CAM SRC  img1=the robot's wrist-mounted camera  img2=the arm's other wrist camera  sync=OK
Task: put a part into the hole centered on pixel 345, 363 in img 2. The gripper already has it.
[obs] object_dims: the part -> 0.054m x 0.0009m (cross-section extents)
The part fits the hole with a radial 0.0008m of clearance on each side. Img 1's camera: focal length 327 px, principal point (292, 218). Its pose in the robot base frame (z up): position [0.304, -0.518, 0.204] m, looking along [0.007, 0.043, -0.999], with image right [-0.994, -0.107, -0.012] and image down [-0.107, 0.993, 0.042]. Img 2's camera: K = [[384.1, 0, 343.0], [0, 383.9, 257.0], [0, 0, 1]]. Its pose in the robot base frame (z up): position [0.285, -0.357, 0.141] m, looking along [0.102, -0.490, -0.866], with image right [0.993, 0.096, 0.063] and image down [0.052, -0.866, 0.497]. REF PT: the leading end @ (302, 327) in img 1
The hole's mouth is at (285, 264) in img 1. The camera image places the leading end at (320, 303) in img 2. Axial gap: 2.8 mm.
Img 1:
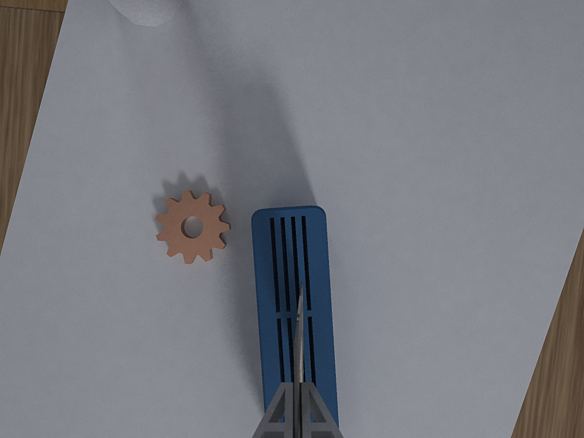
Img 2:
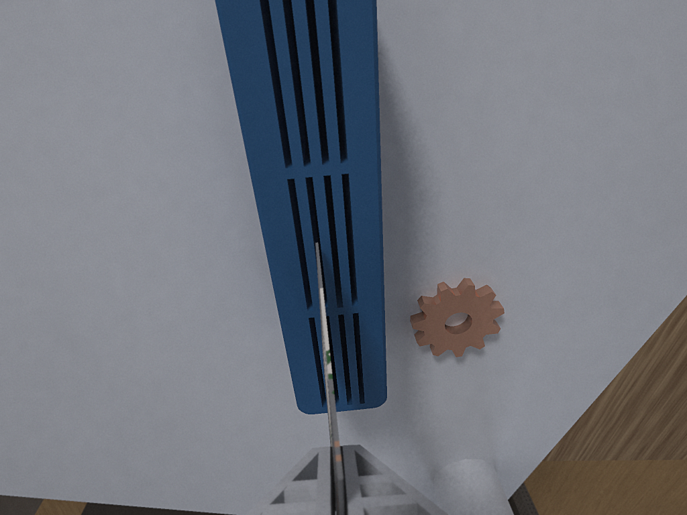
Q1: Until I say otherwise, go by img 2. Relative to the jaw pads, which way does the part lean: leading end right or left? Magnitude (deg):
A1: Left, 3 degrees

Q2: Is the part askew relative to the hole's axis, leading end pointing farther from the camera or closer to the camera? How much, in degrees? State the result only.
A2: 0 degrees

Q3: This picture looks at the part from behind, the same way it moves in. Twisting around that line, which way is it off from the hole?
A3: Clockwise.

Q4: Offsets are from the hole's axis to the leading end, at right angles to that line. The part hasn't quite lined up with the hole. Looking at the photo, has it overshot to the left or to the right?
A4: It has overshot to the left.

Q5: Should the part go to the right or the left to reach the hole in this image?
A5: The right

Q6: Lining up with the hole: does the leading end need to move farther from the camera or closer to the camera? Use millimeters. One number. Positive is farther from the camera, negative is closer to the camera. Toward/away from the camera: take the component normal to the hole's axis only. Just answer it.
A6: 36.3

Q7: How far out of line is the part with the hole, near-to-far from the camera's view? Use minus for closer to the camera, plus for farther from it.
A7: -36.3 mm

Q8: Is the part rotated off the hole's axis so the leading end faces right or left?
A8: Left

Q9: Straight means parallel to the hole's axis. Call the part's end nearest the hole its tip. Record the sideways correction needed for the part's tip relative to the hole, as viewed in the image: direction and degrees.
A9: Right, 2°
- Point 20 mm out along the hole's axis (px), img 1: (284, 271)
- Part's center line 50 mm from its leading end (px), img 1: (299, 372)
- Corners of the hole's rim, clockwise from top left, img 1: (280, 217), (284, 217), (290, 311), (286, 311)
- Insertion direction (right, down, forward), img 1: [0.01, -0.04, 1.00]
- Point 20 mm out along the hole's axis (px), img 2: (349, 399)
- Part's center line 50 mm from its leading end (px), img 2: (330, 408)
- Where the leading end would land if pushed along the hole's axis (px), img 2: (320, 299)
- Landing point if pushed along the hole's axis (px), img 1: (302, 325)
